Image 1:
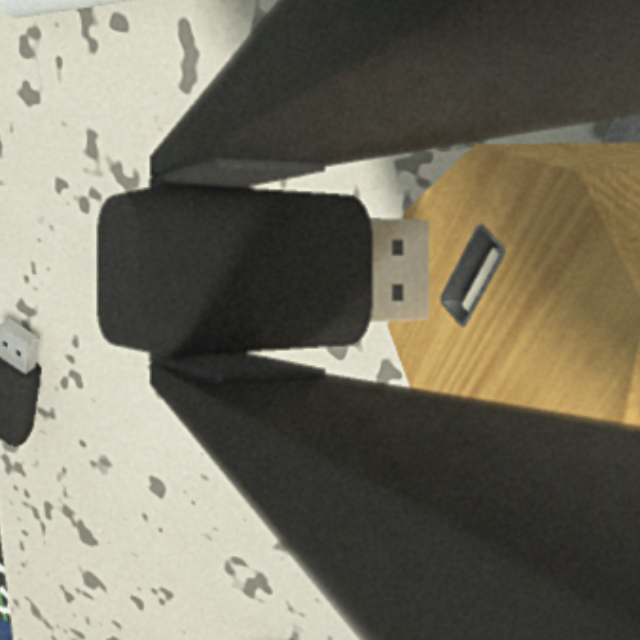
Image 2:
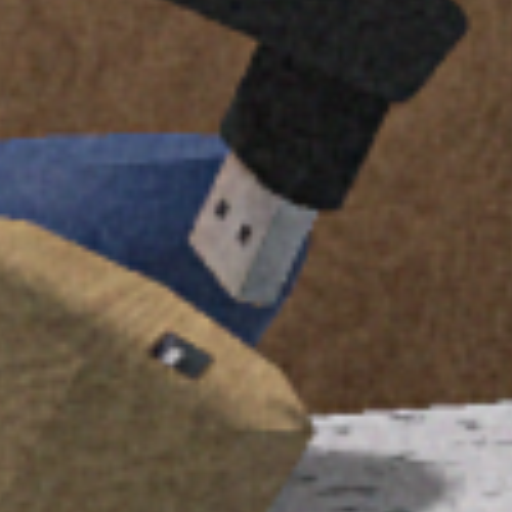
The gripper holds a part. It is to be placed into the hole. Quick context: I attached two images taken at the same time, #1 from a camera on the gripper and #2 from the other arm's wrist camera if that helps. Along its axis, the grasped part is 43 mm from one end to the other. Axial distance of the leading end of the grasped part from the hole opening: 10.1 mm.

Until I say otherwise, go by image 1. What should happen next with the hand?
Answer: Tilt the part's back end 3° down in the image and 10° away from the camera, pivoting on its tip. Twist it 40° clockwise, as seen from its back end. Shift the part 1.4 mm down in the image and 1.5 mm away from the camera. Then slide it straight in.
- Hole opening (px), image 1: (471, 276)
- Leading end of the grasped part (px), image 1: (415, 270)
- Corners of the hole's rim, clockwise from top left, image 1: (480, 226), (503, 250), (462, 324), (442, 299)
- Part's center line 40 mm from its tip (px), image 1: (139, 270)
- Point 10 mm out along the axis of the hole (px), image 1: (409, 282)
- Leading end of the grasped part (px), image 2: (228, 274)
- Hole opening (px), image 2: (181, 355)
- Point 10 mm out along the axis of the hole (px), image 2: (232, 272)
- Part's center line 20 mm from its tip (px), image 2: (310, 101)
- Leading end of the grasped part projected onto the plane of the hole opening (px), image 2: (177, 358)
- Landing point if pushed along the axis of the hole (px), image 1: (478, 264)
